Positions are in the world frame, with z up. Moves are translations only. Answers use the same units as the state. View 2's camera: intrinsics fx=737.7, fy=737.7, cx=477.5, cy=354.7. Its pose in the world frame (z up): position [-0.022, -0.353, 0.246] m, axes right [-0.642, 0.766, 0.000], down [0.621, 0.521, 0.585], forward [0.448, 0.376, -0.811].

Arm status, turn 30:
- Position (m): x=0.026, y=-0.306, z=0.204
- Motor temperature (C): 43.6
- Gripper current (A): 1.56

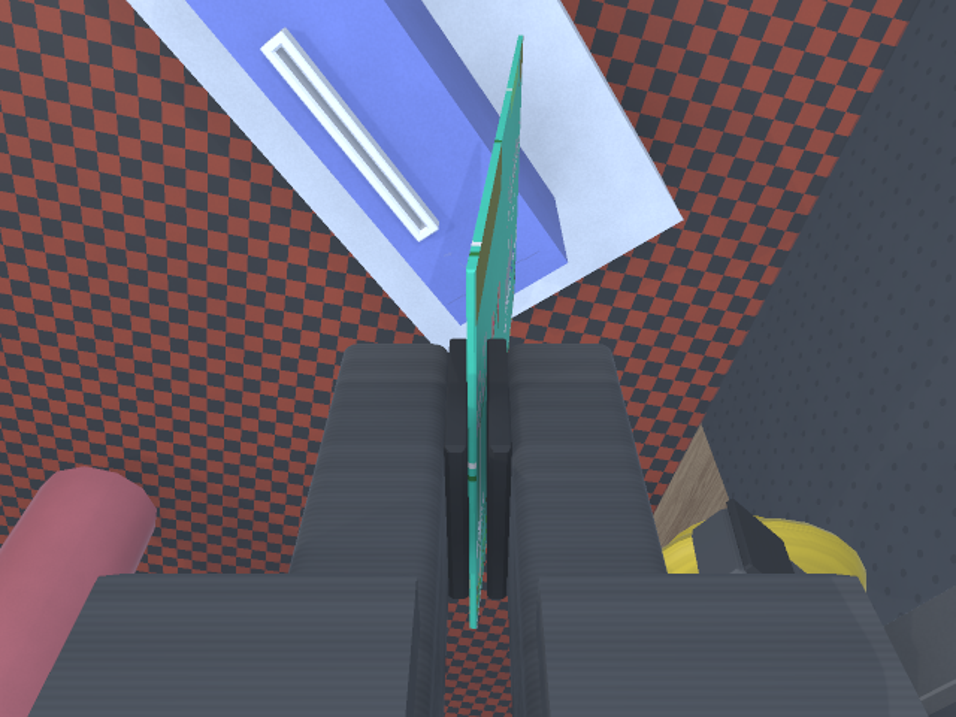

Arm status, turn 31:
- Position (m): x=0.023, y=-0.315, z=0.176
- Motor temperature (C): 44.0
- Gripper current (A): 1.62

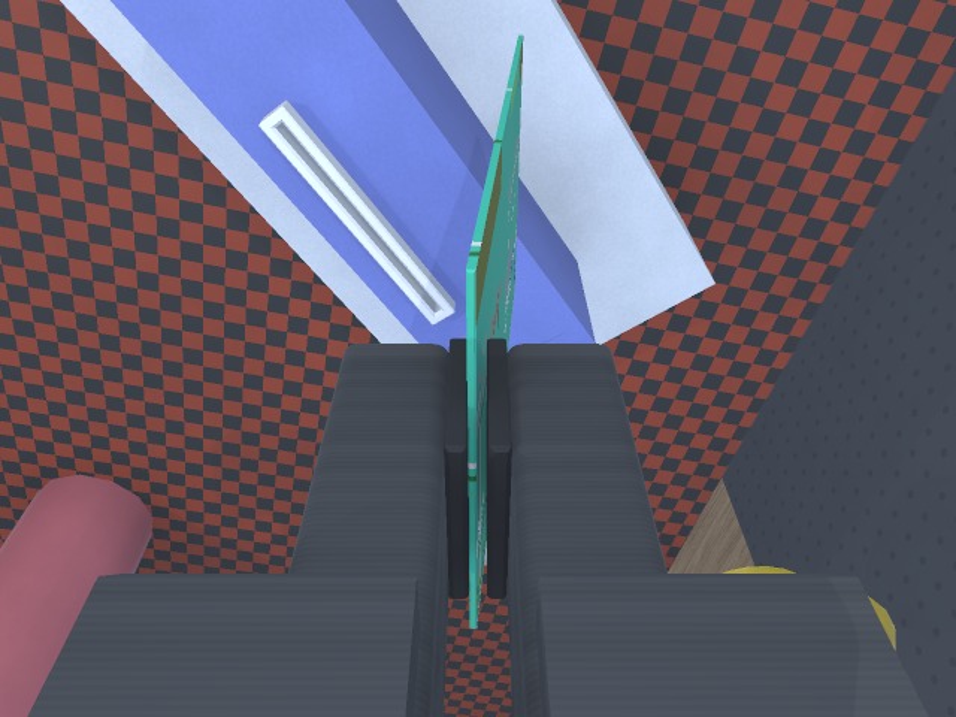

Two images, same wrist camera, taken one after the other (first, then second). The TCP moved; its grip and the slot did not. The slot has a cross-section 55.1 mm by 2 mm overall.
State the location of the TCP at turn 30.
x=0.026, y=-0.306, z=0.204

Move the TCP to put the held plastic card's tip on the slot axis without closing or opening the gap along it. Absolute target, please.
x=0.056, y=-0.331, z=0.176

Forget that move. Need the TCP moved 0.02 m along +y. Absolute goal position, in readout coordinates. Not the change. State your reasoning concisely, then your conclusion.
Now at x=0.023, y=-0.315, z=0.176
Move by x=0.000, y=0.020, z=0.000
x: 0.023 + 0.000 = 0.023
y: -0.315 + 0.020 = -0.295
z: 0.176 + 0.000 = 0.176
So: x=0.023, y=-0.295, z=0.176

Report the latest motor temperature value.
44.0 C
